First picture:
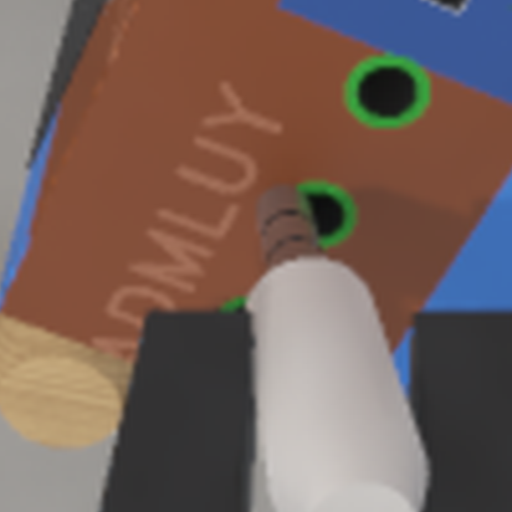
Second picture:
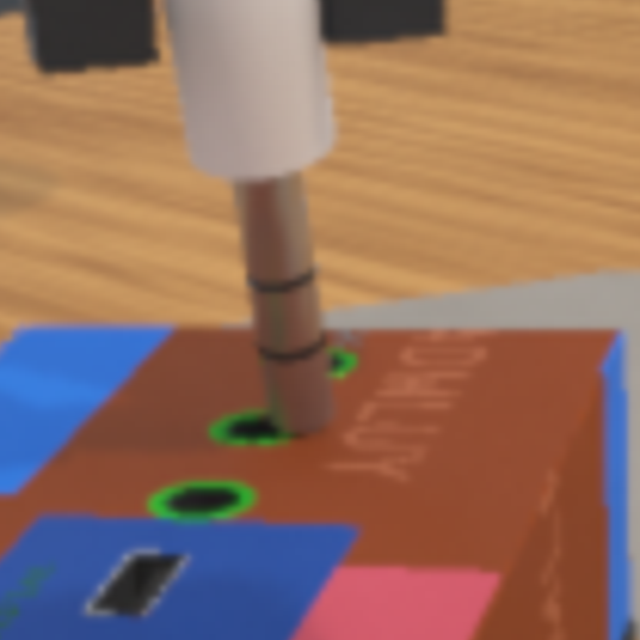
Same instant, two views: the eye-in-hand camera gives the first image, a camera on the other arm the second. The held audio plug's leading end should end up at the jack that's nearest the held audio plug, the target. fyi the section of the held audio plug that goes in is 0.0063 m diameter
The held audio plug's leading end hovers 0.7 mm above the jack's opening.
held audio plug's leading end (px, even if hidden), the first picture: (282, 207)
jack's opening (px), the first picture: (315, 215)
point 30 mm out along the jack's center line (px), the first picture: (318, 384)
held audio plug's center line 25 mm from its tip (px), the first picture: (304, 297)
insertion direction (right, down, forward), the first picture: [-0.02, -0.48, 0.88]
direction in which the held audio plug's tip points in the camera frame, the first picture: [-0.12, -0.26, 0.96]
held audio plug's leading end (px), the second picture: (303, 422)
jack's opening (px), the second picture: (259, 428)
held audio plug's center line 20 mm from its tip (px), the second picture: (276, 241)
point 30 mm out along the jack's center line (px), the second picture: (235, 120)
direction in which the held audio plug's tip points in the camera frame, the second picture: [0.17, 0.78, 0.60]
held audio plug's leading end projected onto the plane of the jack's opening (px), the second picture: (303, 428)
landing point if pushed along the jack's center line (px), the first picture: (282, 204)
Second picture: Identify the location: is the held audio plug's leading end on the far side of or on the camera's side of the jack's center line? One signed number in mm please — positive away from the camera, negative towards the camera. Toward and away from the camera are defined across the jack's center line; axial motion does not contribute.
-1
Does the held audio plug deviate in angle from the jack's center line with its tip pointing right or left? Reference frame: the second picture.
right
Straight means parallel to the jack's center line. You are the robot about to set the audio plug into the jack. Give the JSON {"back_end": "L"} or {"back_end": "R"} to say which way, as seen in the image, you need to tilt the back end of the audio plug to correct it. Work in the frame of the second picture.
{"back_end": "R"}
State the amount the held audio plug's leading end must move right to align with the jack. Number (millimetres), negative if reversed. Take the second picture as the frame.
-4
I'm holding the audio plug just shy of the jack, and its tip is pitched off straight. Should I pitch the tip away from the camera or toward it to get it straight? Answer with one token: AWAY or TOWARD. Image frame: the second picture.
TOWARD
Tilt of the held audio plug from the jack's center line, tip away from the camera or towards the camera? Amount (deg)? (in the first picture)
14° away
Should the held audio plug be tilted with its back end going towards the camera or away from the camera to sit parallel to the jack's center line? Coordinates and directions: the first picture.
away
